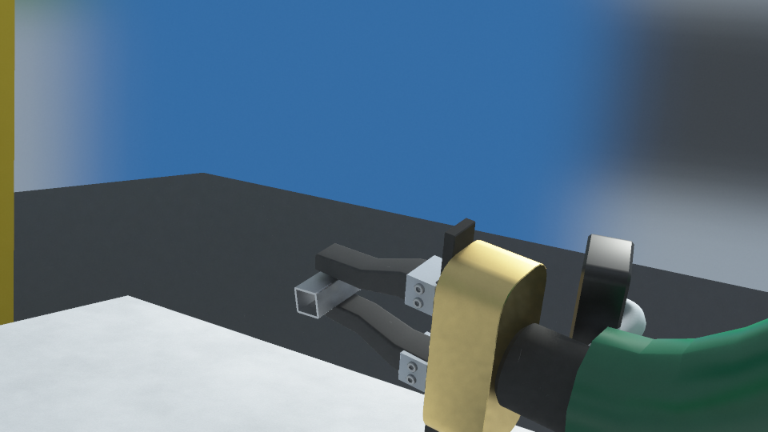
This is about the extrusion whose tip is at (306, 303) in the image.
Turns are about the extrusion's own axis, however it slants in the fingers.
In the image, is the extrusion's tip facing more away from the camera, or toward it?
Toward

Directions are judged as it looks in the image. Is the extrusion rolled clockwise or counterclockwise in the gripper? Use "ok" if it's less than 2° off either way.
Counterclockwise
